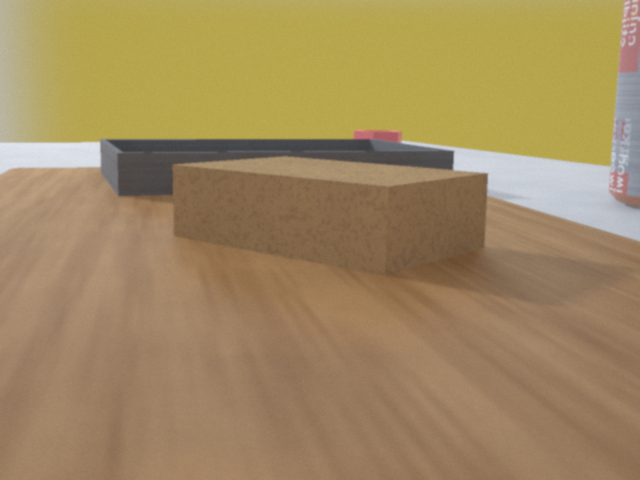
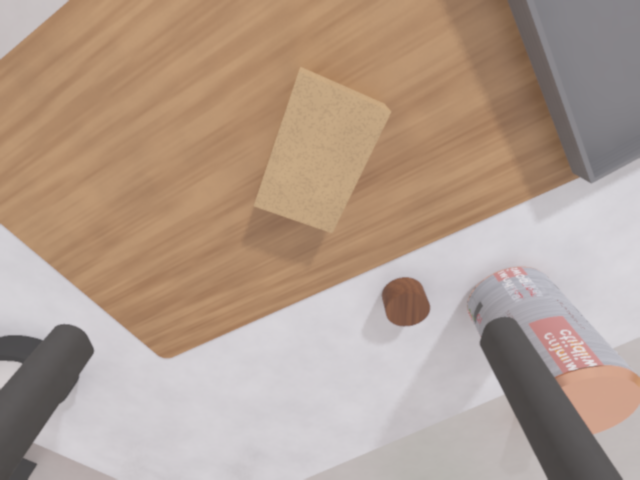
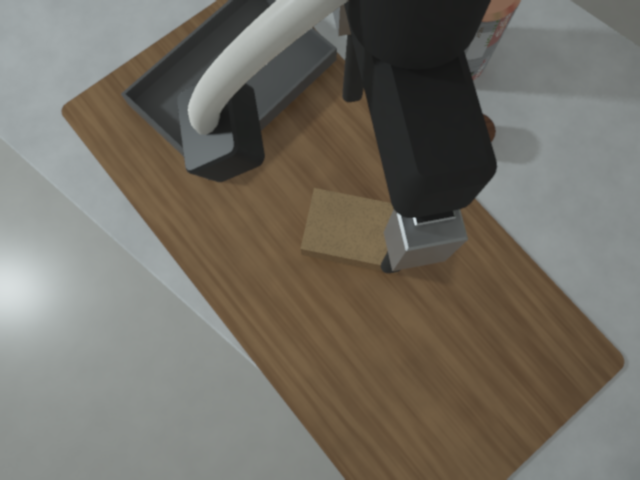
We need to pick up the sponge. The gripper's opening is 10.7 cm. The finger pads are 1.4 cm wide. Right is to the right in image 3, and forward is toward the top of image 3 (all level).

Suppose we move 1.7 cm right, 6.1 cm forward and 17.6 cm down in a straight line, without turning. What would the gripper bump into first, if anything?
The sponge
